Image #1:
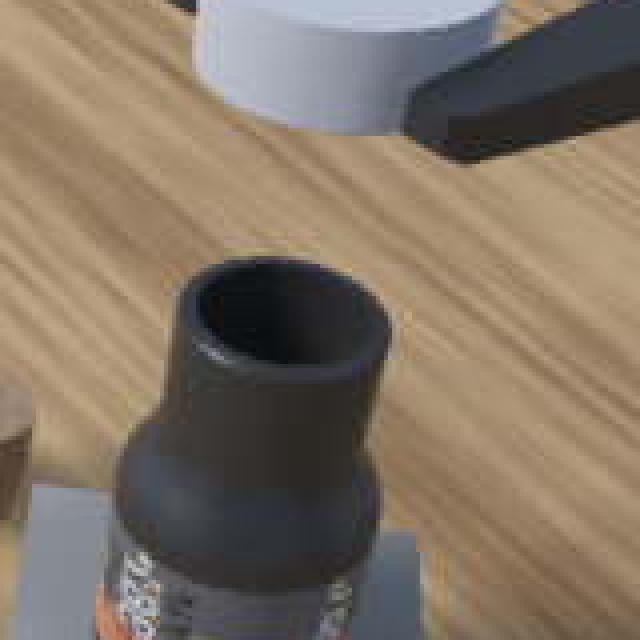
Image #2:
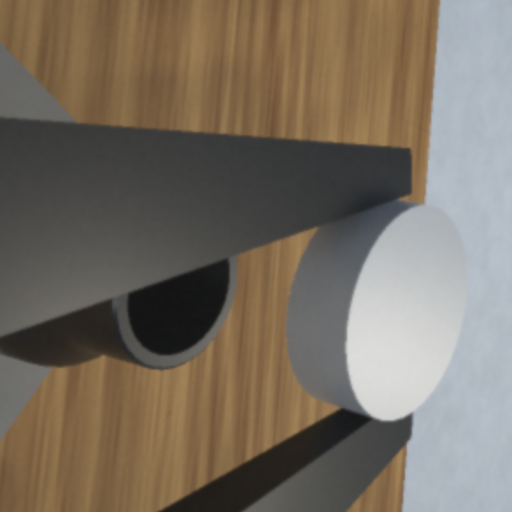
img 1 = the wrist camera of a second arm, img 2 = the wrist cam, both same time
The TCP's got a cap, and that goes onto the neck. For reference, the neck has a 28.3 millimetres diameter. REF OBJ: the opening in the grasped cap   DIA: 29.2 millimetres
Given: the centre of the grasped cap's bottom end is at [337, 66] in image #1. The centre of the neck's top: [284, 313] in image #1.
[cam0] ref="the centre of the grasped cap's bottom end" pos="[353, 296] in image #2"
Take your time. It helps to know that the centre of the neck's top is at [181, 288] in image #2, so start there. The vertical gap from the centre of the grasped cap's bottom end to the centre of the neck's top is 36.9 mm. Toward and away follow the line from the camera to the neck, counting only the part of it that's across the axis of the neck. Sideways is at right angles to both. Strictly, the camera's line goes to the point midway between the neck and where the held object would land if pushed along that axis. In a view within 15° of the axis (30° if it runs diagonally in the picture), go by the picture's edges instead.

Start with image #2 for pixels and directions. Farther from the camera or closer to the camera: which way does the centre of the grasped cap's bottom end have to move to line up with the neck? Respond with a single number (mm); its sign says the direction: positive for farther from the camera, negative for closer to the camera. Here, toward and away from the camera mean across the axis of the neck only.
-2

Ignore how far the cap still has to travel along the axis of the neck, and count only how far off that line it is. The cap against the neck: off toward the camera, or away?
away

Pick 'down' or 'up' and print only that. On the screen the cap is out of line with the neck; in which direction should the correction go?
down

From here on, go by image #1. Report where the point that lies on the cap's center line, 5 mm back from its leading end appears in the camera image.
[344, 24]

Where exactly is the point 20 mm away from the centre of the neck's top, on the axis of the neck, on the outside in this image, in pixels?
[313, 176]

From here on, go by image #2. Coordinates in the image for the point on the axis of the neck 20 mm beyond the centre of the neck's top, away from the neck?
[261, 306]

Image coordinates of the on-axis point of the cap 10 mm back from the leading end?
[403, 308]

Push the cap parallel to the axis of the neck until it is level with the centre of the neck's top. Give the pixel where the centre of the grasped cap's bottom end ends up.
[198, 265]

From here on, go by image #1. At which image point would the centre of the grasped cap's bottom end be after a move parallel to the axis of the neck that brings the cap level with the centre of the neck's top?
[281, 335]

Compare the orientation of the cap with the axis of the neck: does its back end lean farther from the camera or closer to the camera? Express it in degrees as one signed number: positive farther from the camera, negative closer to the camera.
0.5

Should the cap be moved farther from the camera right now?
Yes

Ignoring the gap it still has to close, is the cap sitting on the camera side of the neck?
Yes
